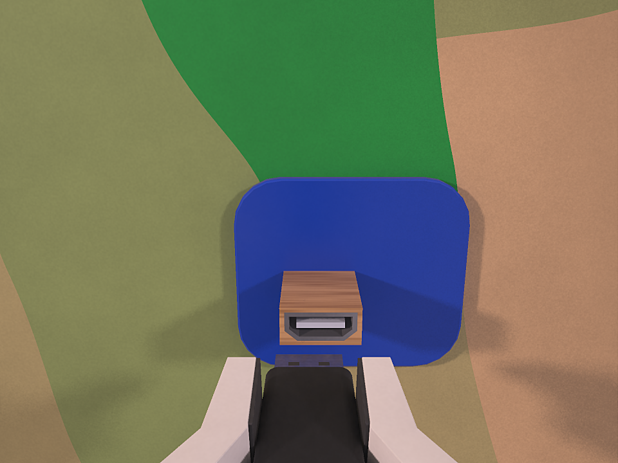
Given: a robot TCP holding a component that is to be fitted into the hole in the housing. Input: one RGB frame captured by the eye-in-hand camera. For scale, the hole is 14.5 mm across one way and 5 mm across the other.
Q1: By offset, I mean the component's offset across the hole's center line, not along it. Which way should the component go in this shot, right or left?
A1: It should go right.
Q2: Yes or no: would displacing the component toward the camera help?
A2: Yes
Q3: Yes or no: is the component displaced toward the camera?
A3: No
